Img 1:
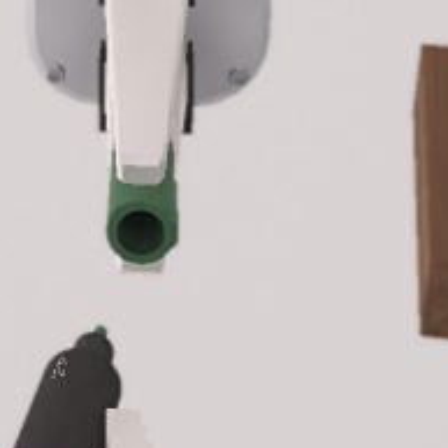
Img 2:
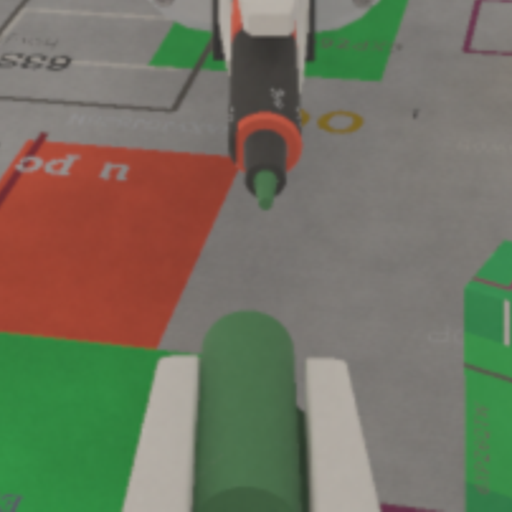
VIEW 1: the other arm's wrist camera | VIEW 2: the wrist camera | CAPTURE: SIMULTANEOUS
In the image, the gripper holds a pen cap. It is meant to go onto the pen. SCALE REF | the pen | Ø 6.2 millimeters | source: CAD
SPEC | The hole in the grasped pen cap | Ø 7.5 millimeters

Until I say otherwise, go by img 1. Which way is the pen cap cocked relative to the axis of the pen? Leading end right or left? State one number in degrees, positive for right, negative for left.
7
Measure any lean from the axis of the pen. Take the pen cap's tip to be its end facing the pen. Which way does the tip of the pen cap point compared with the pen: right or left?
Right
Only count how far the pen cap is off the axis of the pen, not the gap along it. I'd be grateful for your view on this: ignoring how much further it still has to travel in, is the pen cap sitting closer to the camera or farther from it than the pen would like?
closer
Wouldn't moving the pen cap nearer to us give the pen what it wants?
No
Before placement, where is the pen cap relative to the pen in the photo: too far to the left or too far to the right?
It's too far to the right.
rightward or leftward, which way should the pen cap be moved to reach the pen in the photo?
leftward
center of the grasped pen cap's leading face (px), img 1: [140, 232]
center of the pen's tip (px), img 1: [100, 331]
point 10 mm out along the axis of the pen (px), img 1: [112, 299]
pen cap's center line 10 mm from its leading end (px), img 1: [141, 207]
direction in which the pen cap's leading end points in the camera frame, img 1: [-0.10, 0.24, -0.97]
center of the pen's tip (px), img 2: [265, 204]
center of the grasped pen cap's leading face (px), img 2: [247, 351]
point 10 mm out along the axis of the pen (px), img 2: [266, 247]
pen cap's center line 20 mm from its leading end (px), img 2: [246, 449]
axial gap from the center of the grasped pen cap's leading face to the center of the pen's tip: 29.1 mm
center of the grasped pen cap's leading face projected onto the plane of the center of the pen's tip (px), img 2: [248, 214]
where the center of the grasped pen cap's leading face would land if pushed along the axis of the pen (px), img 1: [111, 317]
